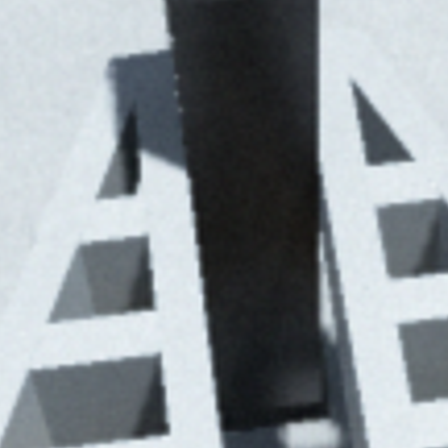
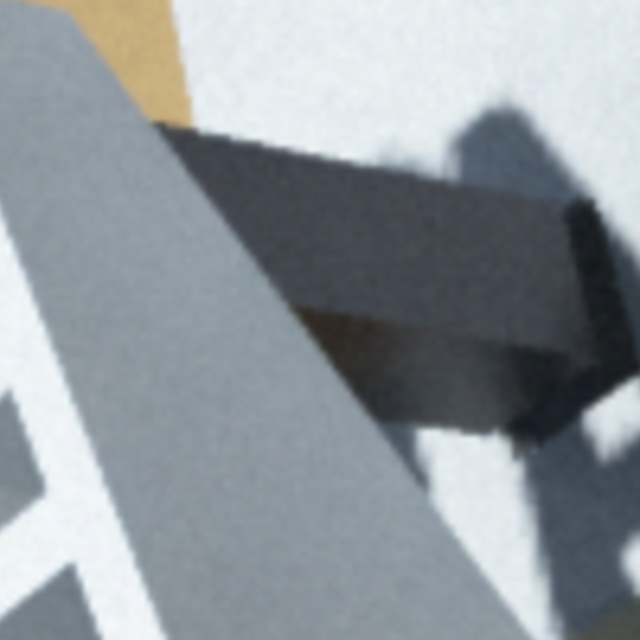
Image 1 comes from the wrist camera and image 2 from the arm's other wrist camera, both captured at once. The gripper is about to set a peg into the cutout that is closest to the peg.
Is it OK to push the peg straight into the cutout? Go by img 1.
Yes. It's lined up and straight, so slide it straight in.
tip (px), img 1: (262, 361)
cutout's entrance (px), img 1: (263, 369)
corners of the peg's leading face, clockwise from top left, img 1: (204, 320), (307, 307), (321, 402), (216, 416)
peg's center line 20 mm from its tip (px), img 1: (253, 229)
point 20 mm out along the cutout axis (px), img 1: (253, 239)
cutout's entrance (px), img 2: (549, 328)
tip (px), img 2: (526, 321)
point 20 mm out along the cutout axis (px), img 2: (157, 257)
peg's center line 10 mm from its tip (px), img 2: (337, 287)
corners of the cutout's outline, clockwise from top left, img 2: (468, 288), (590, 194), (637, 371), (509, 460)
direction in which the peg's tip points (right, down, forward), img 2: [0.86, 0.16, 0.49]
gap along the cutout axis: 1.2 mm
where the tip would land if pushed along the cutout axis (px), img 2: (549, 325)
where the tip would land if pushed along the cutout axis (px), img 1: (262, 368)
